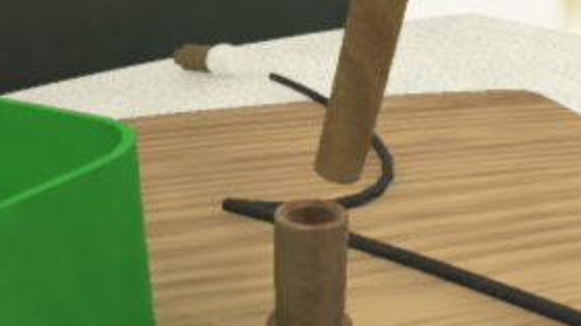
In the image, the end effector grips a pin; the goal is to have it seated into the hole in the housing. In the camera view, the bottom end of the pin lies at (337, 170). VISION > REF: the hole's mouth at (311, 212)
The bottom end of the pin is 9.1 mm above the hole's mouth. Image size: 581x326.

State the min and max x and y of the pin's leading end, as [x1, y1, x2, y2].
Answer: [313, 155, 360, 184]
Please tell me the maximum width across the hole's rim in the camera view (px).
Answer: 49 px
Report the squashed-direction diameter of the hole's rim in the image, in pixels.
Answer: 20 px
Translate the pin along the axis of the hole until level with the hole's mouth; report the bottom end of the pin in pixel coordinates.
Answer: (336, 212)
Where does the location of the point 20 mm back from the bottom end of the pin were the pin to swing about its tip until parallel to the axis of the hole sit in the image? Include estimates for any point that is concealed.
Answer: (338, 69)
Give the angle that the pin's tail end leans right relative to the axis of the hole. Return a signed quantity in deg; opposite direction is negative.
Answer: 11
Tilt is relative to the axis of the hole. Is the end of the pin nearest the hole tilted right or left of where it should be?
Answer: left
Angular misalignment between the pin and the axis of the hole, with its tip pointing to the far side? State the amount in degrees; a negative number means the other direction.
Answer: 13
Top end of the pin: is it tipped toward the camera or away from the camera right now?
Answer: toward
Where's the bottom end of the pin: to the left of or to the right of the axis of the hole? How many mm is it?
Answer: Right, 5.1 mm
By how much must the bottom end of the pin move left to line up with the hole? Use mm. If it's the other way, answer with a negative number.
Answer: 5.1
